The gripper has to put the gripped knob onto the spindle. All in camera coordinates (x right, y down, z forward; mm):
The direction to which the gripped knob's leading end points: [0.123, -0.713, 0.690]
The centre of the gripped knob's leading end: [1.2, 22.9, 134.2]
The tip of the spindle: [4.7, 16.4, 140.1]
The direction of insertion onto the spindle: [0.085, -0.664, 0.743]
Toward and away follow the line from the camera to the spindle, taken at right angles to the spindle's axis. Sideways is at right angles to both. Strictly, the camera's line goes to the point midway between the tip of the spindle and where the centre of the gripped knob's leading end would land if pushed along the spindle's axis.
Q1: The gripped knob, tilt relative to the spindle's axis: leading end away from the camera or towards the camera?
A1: towards

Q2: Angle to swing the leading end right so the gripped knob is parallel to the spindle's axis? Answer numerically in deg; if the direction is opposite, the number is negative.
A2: -2

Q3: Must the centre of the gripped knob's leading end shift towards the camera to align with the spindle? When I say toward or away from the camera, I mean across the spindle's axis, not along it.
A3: yes

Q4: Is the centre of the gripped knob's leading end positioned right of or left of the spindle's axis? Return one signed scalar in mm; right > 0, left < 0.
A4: -3
